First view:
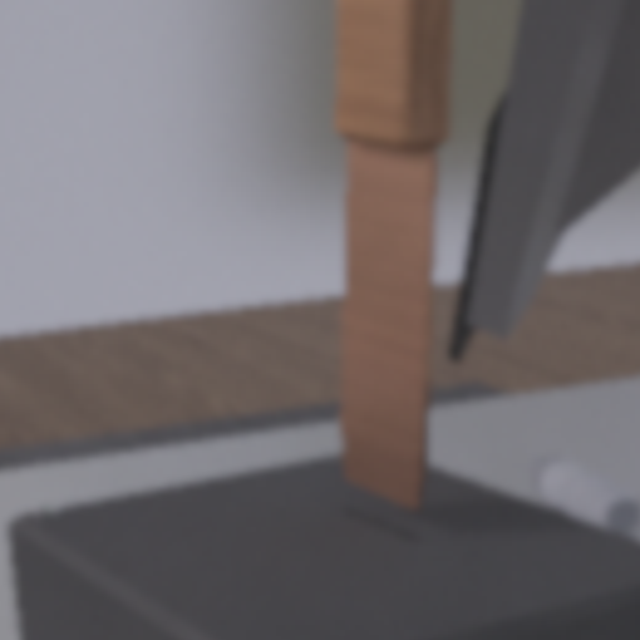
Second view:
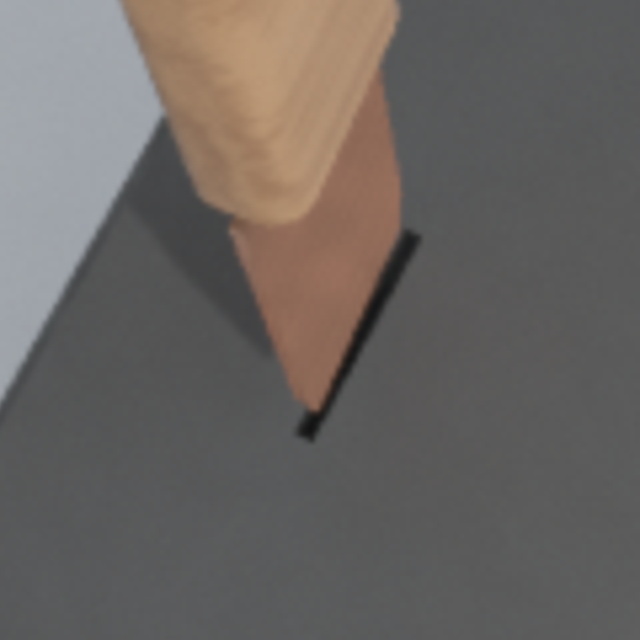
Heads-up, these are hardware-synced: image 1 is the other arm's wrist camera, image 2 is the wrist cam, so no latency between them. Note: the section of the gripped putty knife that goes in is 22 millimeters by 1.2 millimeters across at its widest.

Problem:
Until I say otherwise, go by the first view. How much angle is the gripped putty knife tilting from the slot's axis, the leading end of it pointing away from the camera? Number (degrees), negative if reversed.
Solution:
2
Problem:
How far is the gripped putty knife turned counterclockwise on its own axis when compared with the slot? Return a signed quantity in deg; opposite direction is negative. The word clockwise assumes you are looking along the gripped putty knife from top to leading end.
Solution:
5
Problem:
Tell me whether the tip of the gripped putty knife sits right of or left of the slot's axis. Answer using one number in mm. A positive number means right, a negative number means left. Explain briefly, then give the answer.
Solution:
Leading end at (381, 494), slot at (380, 523)
Gap along the axis ≈ 5.0 mm
Pushed straight in, it lands at (382, 524)
Its miss has a component of 2.0 px right
Scale that way ≈ 6.16 px/mm
Offset = 2.0 / 6.16 = 0.3 mm
=> 0.3
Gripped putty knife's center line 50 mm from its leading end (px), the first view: (390, 186)
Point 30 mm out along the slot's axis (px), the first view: (372, 342)
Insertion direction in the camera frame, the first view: [0.05, 0.97, 0.24]
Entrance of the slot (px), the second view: (358, 334)
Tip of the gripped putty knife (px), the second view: (355, 319)
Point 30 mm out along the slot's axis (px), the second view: (333, 262)
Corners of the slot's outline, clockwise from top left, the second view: (403, 227), (422, 236), (313, 443), (293, 433)
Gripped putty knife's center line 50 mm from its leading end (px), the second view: (305, 130)
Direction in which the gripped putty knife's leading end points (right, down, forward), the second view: [-0.01, 0.31, 0.95]
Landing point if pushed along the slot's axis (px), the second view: (359, 330)
